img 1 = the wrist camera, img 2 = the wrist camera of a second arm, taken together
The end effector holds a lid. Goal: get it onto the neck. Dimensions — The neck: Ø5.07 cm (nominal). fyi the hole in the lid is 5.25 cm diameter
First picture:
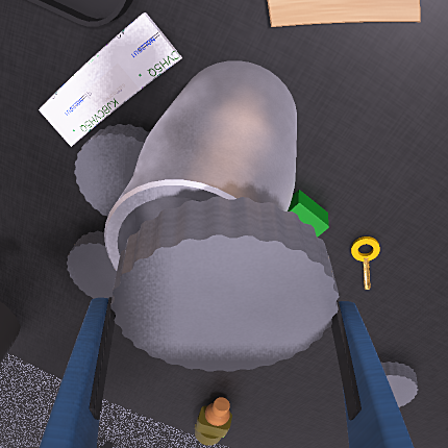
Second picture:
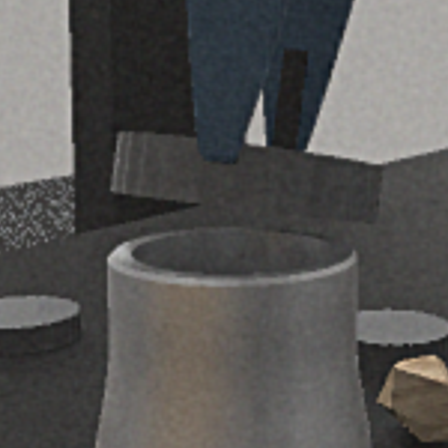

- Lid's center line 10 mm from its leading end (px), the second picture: (251, 161)
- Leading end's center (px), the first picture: (224, 280)
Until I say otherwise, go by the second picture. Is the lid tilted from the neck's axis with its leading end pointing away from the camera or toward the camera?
Toward
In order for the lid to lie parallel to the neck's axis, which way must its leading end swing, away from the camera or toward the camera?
Away
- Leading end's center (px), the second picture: (245, 207)
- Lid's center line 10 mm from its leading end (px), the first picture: (225, 310)
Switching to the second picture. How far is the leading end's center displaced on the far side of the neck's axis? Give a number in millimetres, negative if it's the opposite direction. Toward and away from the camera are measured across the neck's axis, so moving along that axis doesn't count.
11.9
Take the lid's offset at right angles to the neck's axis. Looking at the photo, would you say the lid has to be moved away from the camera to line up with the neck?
No
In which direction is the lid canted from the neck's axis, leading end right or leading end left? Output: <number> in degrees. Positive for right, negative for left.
-7
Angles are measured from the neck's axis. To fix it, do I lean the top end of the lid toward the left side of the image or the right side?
Left side
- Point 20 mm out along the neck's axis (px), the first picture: (167, 310)
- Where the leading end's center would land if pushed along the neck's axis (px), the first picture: (228, 263)
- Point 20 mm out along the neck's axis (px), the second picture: (234, 153)
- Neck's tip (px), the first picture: (186, 258)
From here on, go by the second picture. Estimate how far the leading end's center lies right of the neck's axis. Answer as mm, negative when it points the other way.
2.3
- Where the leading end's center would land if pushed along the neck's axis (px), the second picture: (245, 238)
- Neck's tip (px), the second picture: (234, 250)
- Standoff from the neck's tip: 6.7 mm
